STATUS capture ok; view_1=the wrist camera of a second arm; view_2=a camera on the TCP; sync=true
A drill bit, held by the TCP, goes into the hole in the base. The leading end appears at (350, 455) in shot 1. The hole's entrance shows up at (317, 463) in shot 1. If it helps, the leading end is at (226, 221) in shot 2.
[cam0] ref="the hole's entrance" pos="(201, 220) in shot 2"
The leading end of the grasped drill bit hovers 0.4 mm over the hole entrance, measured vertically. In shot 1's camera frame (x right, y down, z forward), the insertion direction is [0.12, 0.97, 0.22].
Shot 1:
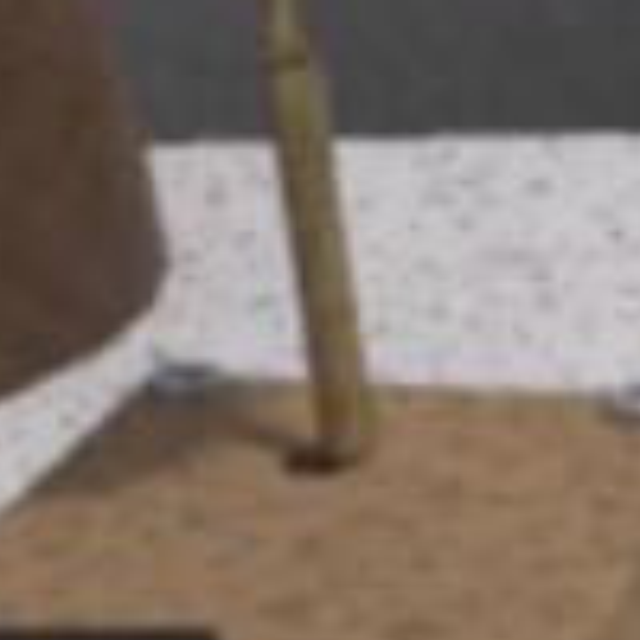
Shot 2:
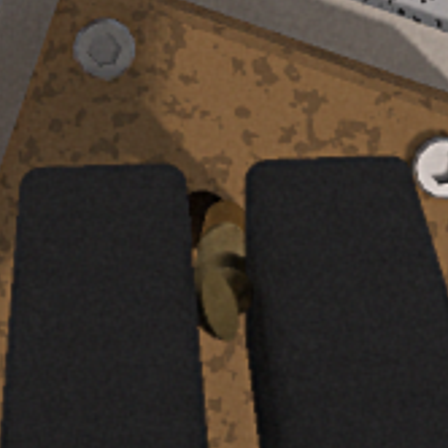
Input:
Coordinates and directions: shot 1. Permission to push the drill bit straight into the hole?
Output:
Not yet. Tilt the drill bit's back end 4 degrees right and 7 degrees towards the camera, pivoting on its leading end. Shift the drill bit 2.2 mm left. Then push it straight in.
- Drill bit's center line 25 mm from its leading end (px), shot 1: (293, 88)
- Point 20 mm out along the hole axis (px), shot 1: (292, 176)
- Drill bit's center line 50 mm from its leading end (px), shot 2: (221, 284)
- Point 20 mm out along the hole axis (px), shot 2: (213, 272)
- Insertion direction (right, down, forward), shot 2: [0.00, 0.03, 1.00]
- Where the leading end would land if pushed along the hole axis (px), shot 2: (225, 220)
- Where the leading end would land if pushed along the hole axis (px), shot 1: (351, 461)

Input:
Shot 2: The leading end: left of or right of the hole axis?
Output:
Right

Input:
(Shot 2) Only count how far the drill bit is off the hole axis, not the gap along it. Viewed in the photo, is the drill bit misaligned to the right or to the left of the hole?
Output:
Right
